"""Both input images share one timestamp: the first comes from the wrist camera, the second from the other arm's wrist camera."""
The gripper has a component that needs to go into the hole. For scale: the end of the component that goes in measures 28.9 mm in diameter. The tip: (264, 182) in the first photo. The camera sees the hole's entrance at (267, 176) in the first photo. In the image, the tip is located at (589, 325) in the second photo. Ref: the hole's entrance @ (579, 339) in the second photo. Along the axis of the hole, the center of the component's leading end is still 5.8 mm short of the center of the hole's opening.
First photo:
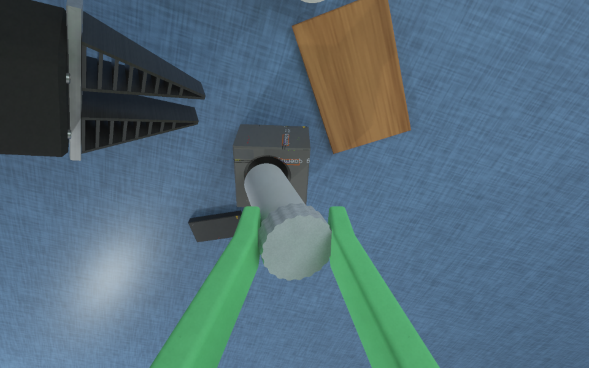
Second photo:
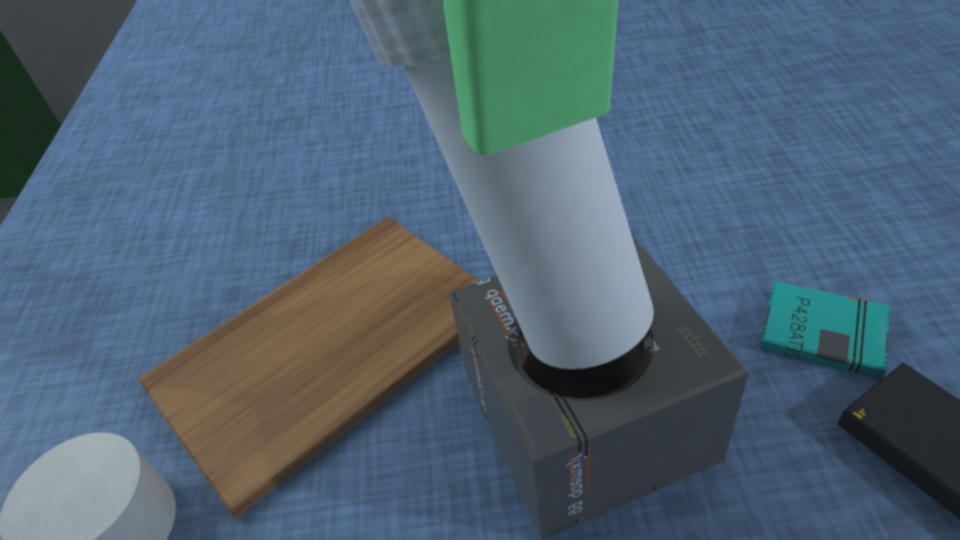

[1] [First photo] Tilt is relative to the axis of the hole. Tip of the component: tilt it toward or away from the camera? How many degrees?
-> Toward, 12°

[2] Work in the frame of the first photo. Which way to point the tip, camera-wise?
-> Toward the camera.

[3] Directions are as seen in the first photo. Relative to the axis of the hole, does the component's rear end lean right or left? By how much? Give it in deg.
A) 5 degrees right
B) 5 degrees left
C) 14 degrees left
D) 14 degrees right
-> D

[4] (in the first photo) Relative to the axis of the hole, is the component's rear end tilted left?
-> no

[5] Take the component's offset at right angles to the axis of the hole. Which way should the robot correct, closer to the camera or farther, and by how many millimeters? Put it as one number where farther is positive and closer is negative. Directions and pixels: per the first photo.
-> -2 mm
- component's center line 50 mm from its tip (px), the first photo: (281, 215)
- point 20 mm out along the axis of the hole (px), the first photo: (265, 191)
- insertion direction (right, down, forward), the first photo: [0.00, -0.54, 0.84]
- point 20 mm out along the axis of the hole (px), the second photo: (578, 280)
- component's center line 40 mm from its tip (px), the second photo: (533, 174)
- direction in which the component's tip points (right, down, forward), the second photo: [0.36, 0.78, 0.52]
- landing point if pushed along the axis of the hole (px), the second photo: (589, 341)
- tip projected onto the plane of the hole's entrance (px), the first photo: (265, 178)

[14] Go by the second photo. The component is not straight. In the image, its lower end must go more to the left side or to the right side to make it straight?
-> left

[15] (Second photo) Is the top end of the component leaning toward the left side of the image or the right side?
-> Left side
